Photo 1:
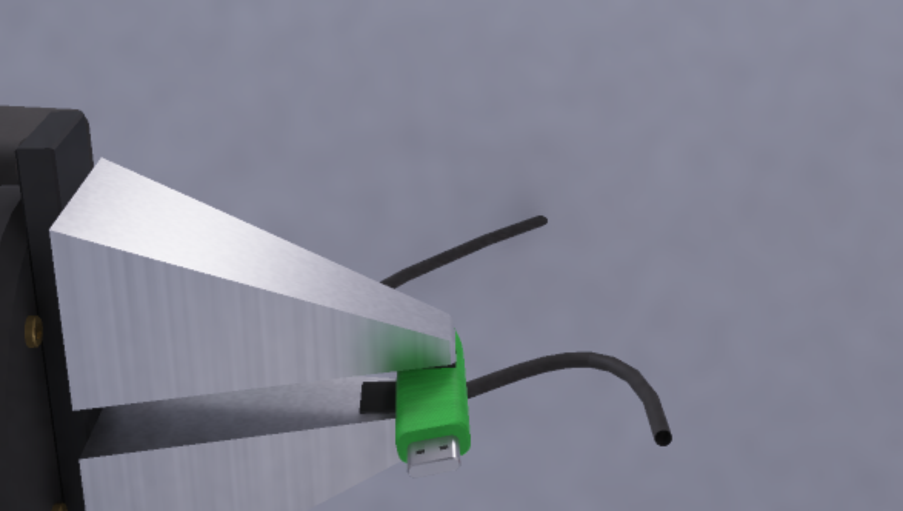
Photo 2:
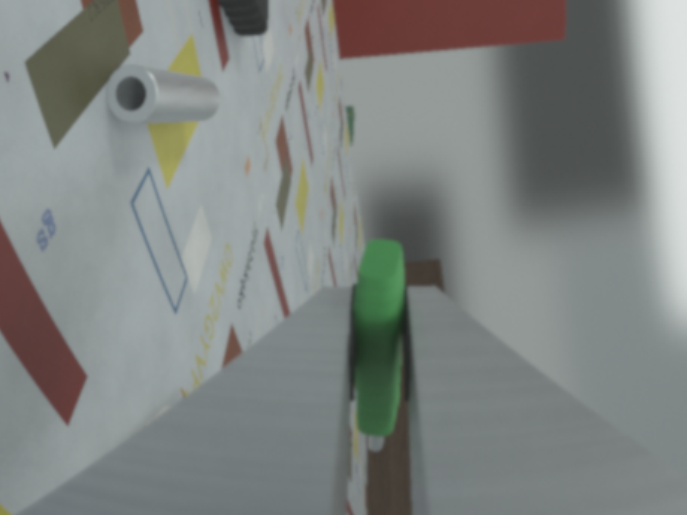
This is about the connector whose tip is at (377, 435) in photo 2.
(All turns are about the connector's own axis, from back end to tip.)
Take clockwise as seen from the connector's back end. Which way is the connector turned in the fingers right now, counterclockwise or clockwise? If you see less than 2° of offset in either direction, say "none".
clockwise
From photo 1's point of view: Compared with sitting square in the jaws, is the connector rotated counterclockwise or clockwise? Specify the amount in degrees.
9° counterclockwise
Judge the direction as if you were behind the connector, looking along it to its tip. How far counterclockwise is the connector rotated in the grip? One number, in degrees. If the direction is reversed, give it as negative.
-9
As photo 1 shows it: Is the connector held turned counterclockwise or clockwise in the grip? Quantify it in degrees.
9° counterclockwise
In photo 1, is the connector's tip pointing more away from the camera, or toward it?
toward
